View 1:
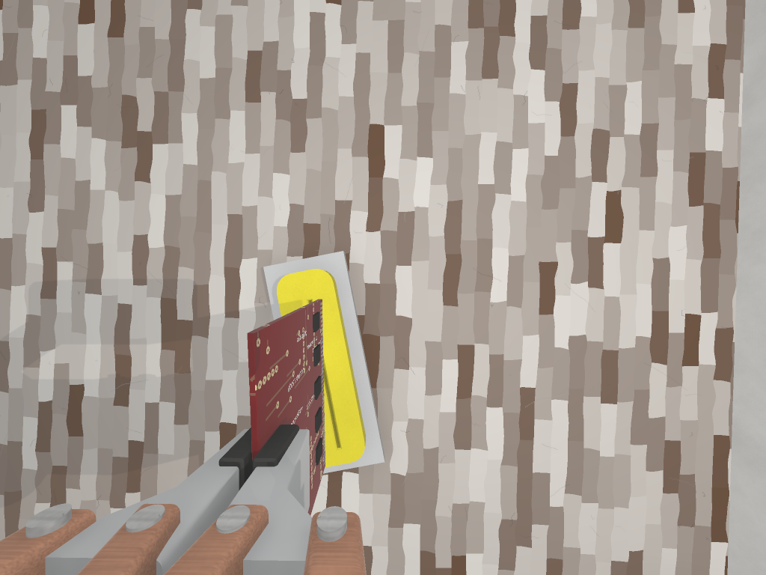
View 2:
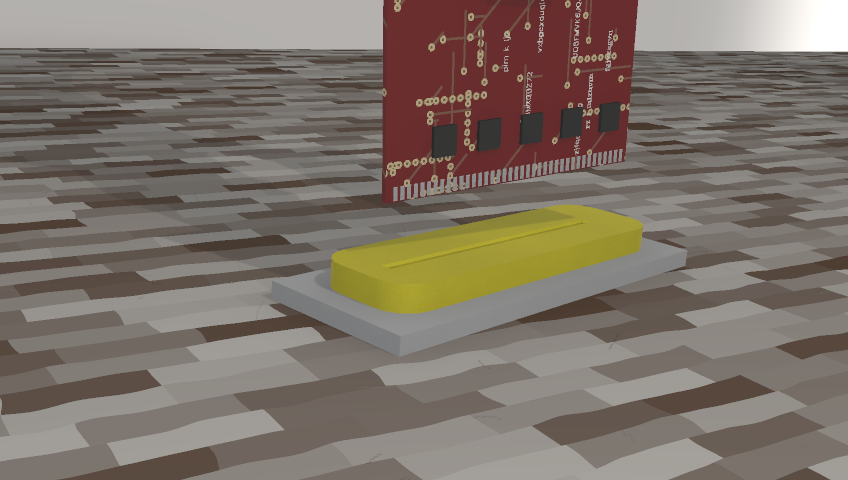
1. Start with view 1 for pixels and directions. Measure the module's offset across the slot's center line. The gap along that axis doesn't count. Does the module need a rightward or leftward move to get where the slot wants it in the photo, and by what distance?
Leftward, 3.2 mm
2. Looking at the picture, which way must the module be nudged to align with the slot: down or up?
Down
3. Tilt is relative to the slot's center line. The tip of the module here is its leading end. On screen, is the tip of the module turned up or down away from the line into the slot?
up
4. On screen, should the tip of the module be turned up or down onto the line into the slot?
down
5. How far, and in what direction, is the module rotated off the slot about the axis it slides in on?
11 degrees clockwise
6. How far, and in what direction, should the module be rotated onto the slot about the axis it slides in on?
11 degrees counterclockwise
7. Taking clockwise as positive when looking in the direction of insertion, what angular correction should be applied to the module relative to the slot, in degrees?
-11°
